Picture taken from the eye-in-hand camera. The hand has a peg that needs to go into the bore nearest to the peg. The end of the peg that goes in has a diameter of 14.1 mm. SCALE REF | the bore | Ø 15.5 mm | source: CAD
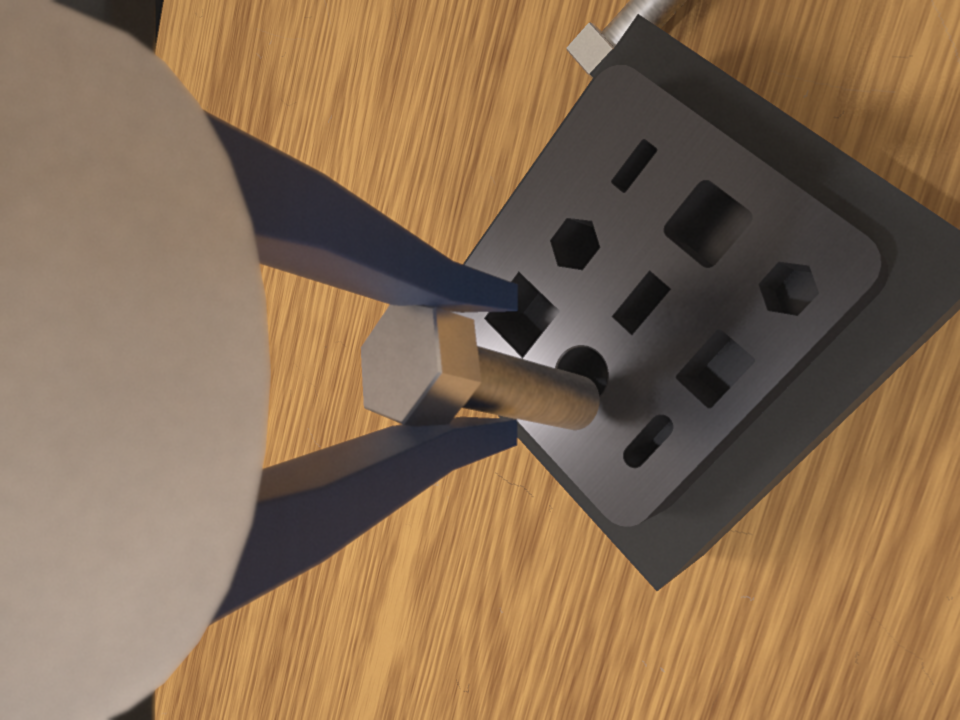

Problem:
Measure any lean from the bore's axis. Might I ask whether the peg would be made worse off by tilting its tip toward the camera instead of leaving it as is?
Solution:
Yes
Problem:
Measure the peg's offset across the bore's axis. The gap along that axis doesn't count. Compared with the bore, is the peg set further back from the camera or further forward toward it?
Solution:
Further forward
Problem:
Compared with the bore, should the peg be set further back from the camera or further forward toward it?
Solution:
Further back
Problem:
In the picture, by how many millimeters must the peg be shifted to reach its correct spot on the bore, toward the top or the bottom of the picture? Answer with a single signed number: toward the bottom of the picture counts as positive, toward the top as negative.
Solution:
-7 mm
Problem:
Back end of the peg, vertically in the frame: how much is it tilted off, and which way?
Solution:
12°, up
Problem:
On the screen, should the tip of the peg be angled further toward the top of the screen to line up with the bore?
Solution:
Yes
